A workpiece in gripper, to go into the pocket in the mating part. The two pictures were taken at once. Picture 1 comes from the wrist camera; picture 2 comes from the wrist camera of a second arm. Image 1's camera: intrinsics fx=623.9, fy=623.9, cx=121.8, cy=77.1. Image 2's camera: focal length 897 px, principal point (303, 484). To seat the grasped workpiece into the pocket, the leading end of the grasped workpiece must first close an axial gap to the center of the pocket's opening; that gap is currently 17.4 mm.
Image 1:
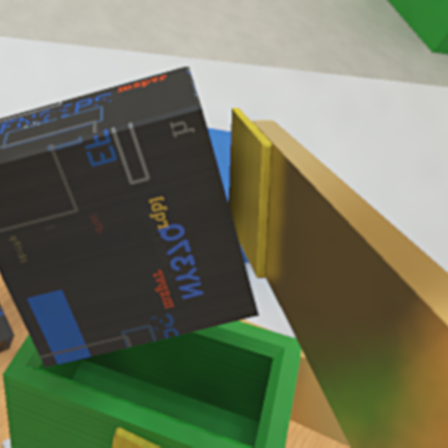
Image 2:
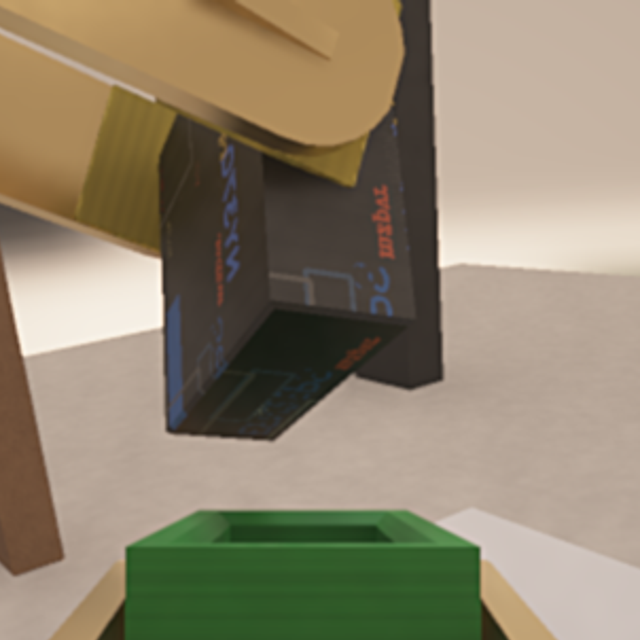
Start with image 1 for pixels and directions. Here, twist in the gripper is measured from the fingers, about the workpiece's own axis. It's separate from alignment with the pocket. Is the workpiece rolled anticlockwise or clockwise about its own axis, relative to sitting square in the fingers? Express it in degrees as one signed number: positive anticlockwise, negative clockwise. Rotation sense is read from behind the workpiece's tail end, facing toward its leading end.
-1

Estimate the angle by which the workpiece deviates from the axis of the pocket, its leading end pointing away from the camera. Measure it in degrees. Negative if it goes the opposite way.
-1

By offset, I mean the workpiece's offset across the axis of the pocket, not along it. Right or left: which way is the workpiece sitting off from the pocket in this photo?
left

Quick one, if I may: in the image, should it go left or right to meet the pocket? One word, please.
right

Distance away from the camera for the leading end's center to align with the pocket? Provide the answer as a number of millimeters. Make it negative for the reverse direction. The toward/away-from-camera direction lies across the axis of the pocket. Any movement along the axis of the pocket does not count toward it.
+3

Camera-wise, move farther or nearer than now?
Farther

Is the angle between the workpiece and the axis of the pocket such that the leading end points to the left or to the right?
Right

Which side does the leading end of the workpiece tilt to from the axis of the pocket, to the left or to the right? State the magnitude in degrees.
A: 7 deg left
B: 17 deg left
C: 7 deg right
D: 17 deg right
D

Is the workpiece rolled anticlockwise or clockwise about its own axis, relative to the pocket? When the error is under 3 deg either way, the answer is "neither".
Anticlockwise

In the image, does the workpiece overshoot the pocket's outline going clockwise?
No.

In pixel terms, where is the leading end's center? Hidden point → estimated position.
(148, 310)

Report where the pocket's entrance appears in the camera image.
(157, 356)

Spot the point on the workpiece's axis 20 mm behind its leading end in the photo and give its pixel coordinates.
(120, 235)

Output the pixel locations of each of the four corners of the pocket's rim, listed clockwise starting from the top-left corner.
(80, 290), (274, 351), (255, 441), (37, 361)

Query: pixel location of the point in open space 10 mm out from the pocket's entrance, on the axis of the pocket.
(159, 324)

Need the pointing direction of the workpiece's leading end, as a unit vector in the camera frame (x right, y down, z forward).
[0.29, 0.87, 0.39]

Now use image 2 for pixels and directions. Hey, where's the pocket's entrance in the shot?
(303, 523)

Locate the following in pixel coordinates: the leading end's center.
(274, 387)

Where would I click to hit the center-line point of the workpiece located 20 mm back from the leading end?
(265, 248)

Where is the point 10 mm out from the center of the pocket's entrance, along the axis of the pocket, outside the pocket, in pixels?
(303, 445)

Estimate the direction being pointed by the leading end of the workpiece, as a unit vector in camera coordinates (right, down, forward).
[0.06, 0.96, -0.26]

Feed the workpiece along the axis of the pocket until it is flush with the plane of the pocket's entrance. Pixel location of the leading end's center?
(274, 522)

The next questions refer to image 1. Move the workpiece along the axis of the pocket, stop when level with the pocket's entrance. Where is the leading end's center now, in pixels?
(146, 368)
